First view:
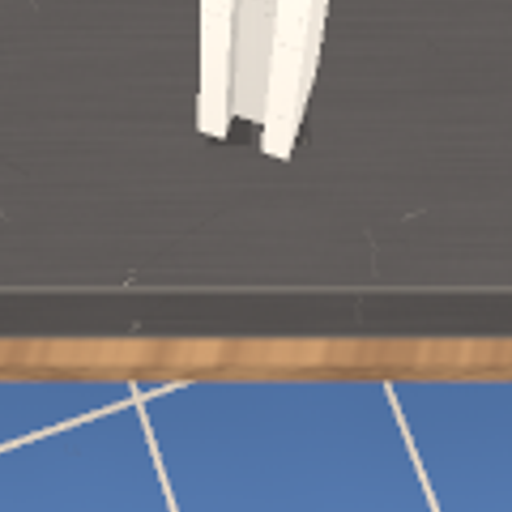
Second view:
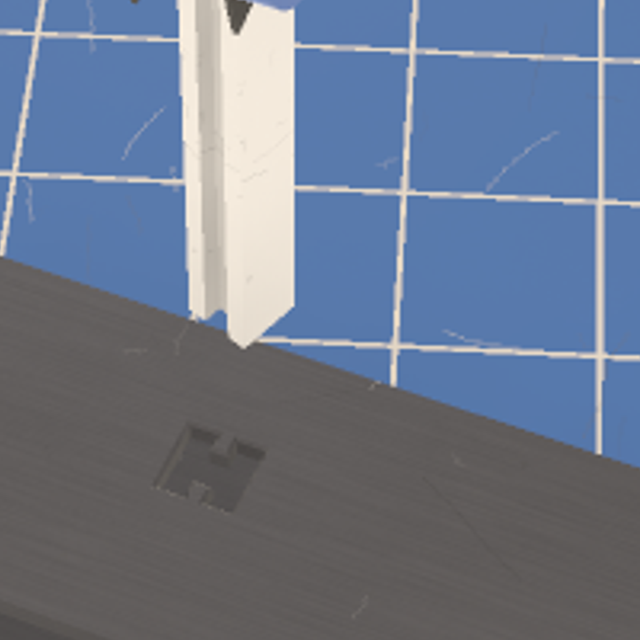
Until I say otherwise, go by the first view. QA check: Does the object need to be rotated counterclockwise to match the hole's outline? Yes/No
Yes
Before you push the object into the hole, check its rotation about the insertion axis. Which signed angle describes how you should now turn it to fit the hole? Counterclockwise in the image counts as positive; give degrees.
+19.3°
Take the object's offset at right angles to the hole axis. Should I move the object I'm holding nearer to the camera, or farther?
I should move it farther.
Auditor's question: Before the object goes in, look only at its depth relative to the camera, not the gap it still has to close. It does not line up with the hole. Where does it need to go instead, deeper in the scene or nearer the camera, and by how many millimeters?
Deeper in the scene, 7 mm
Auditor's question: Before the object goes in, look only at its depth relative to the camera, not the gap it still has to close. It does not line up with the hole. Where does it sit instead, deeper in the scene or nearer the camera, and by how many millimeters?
Nearer the camera, 7 mm
